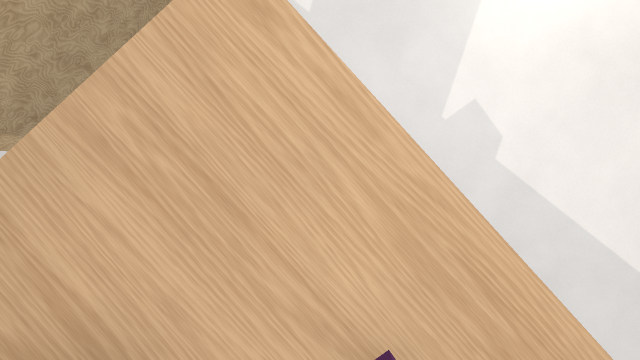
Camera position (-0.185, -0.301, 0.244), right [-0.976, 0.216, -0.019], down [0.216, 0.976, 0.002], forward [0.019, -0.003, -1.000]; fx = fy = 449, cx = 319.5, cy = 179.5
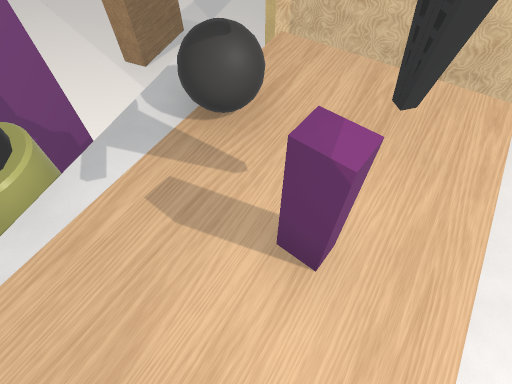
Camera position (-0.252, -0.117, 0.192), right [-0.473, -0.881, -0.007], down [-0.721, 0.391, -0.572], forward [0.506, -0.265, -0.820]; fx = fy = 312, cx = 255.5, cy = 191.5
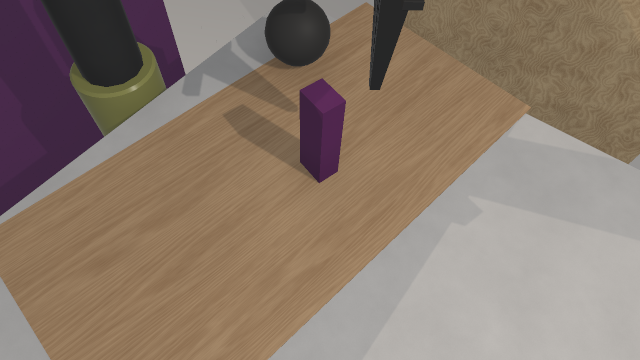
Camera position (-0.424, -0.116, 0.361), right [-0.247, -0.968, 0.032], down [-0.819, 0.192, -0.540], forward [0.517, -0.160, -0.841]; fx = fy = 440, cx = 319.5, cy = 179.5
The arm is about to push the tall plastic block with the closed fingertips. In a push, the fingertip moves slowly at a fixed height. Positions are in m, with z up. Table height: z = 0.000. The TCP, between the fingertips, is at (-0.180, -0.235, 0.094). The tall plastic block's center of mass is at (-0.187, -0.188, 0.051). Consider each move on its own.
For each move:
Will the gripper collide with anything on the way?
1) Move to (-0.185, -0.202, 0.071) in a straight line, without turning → Yes
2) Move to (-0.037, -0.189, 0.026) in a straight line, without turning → Yes
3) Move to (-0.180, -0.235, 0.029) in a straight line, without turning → No
